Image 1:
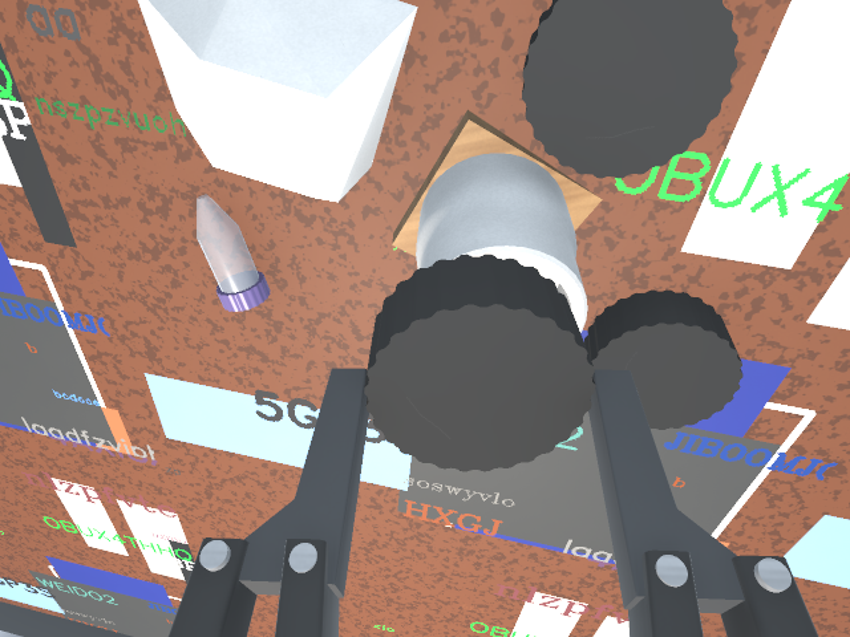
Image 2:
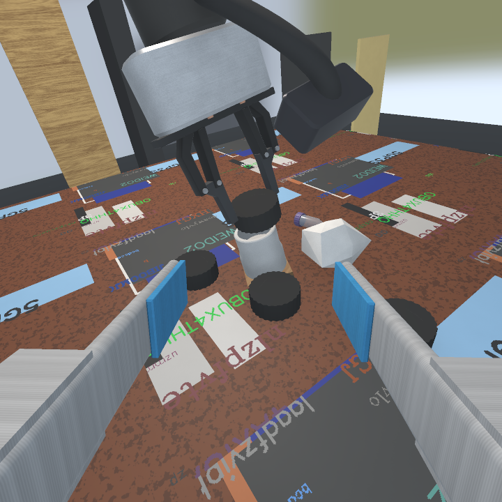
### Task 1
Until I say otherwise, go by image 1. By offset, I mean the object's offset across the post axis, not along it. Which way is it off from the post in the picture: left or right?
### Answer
Left

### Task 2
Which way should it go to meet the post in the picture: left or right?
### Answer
Right

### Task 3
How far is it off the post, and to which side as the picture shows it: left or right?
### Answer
7 mm to the left

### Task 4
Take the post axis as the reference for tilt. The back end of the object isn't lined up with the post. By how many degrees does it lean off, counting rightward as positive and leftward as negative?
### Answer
+3°

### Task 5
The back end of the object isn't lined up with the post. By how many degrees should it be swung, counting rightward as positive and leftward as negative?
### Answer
-3°

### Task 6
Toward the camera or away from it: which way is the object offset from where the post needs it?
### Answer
Toward

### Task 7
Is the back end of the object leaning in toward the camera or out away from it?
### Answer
toward
